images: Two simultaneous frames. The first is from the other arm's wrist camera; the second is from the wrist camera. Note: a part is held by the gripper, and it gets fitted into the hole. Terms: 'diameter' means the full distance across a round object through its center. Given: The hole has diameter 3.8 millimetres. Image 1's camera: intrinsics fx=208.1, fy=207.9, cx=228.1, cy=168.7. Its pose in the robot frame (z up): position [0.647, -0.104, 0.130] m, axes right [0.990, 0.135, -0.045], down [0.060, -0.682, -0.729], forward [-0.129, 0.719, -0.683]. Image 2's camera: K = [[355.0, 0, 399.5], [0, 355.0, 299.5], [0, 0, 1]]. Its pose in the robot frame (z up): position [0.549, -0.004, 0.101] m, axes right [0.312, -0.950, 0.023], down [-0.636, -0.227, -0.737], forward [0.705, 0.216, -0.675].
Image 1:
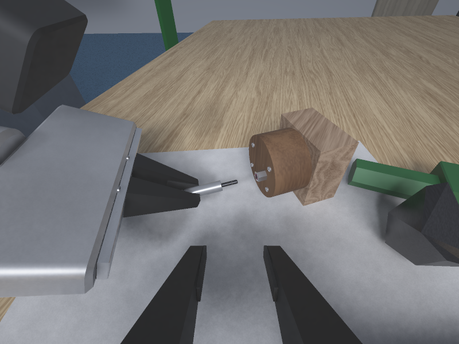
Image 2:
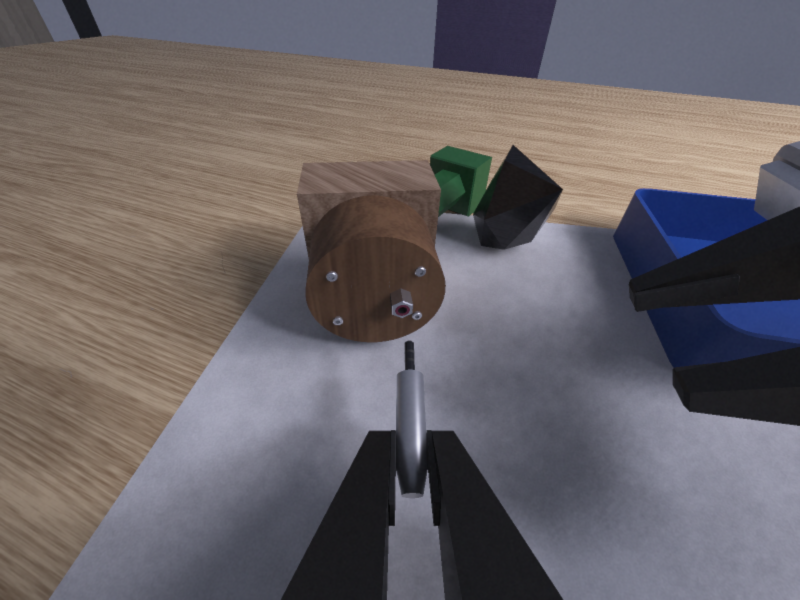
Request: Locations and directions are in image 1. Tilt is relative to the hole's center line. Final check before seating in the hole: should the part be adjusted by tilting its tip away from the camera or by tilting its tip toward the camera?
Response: It should be adjusted by tilting its tip 9° away from the camera.
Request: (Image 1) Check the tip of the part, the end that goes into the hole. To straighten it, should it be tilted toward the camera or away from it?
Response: Away from it
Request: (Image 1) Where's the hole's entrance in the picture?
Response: (256, 176)
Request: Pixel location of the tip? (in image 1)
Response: (237, 181)
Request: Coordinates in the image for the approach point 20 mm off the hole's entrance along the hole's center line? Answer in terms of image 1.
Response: (234, 182)
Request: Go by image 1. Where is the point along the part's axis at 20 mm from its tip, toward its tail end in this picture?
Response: (214, 187)
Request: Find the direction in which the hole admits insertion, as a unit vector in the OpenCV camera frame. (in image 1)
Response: [0.95, -0.23, 0.19]
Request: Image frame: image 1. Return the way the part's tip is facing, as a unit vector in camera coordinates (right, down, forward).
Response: [0.97, -0.24, 0.02]
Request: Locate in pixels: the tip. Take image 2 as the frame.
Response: (409, 342)
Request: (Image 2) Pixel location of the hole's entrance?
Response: (402, 310)
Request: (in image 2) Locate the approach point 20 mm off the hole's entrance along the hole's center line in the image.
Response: (409, 348)
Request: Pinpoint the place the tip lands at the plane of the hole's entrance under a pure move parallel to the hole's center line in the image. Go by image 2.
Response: (403, 309)
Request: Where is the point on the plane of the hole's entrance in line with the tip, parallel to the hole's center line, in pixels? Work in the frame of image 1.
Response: (256, 176)
